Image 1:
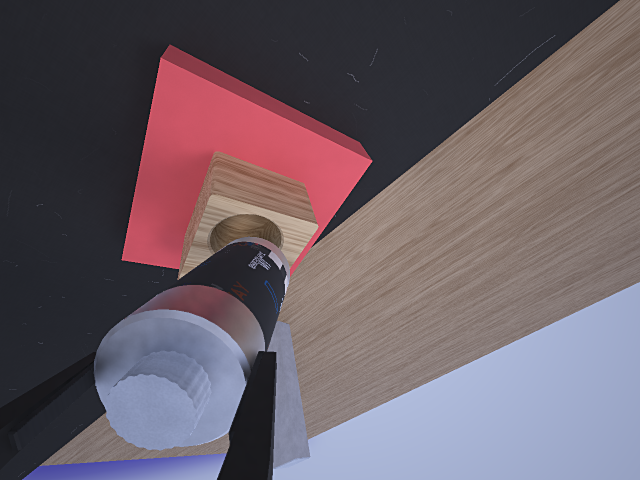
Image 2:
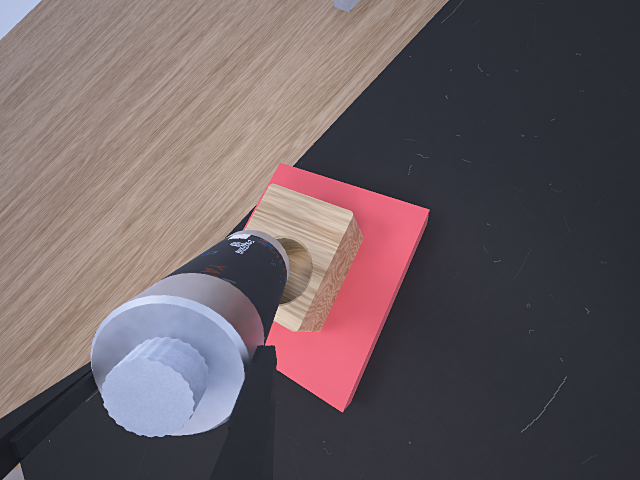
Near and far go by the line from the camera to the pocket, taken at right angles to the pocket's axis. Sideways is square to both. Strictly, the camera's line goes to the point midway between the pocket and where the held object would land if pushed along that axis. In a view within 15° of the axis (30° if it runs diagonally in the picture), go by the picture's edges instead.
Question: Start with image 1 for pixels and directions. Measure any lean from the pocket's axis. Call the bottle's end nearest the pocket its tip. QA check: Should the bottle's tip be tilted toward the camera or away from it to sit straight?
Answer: The tip should be tilted 31° toward the camera.
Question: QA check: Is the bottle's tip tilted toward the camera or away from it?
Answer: The tip is tilted 31° away from the camera.
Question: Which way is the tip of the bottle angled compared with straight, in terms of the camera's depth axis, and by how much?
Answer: Away from the camera, 31°
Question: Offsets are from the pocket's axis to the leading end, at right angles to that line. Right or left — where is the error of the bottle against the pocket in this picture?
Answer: Right
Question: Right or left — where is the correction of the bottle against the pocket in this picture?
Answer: Left
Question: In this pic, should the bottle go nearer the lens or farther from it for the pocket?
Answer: Farther
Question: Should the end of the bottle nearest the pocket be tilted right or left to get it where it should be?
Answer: left
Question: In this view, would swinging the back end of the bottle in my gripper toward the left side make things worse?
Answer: Yes
